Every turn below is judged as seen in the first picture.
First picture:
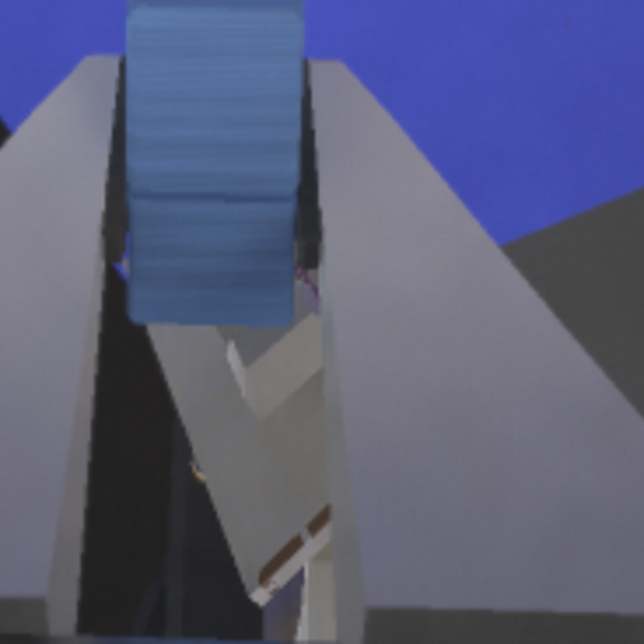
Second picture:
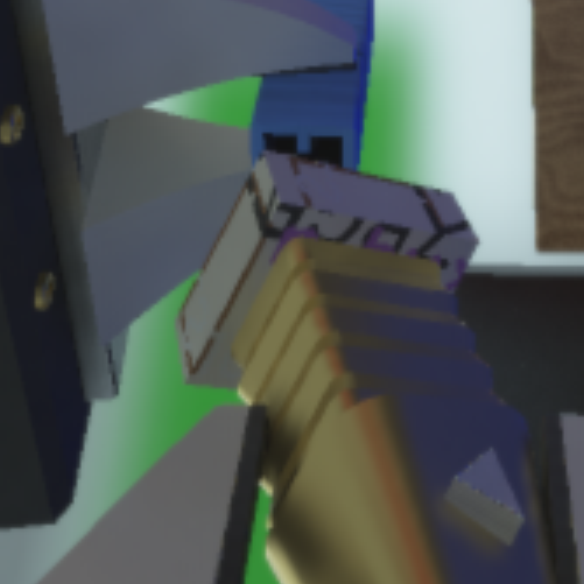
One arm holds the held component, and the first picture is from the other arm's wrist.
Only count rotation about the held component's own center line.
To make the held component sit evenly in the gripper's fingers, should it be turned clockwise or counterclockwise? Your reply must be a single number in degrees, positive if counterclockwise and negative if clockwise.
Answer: -27.1
